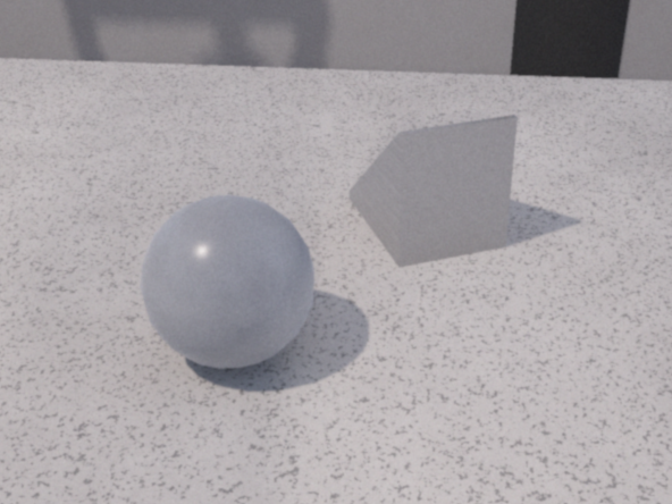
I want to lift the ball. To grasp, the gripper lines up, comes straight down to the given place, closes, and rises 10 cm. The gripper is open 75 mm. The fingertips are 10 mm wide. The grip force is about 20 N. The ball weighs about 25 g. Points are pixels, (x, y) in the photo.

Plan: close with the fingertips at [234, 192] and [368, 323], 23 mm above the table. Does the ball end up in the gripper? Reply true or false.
false
